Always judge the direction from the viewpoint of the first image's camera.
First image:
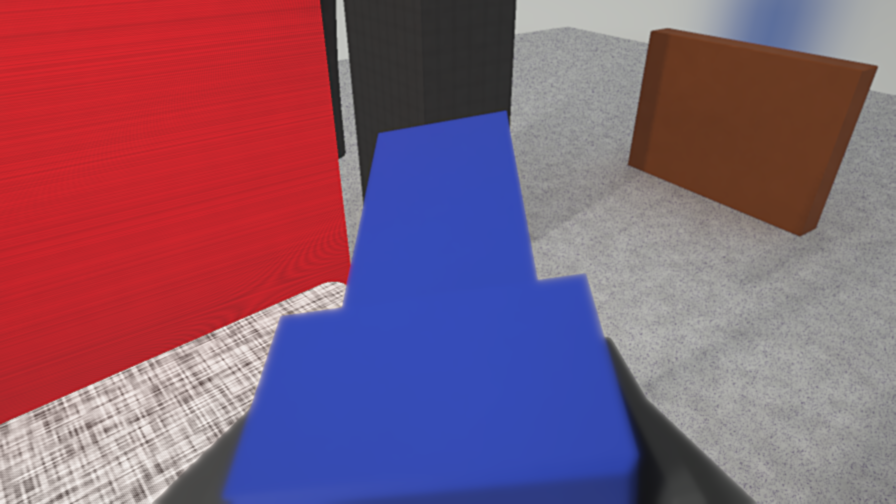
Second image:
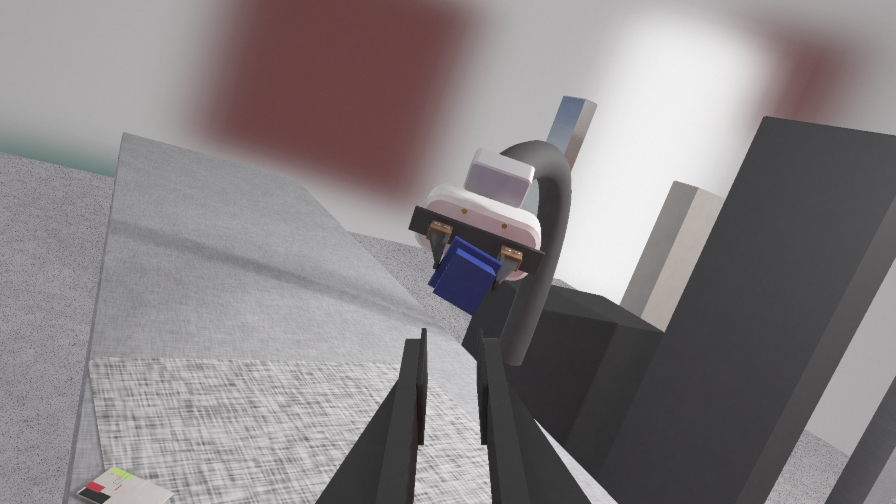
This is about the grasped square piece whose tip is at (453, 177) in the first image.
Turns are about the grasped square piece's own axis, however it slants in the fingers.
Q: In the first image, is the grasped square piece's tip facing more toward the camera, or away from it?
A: away
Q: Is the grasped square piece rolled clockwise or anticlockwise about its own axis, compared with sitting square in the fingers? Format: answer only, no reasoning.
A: anticlockwise
